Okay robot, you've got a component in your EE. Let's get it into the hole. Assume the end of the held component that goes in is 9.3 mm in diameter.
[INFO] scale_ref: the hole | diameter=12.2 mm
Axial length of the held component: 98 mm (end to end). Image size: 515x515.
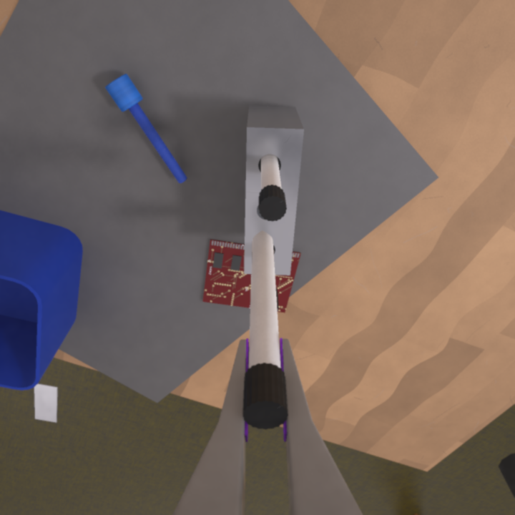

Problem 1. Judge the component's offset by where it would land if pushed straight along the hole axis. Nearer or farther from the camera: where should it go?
farther
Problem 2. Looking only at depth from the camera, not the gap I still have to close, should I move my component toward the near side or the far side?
Toward the far side.
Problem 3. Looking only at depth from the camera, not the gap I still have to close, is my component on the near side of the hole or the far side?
It's on the near side.
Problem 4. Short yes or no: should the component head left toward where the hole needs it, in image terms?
No
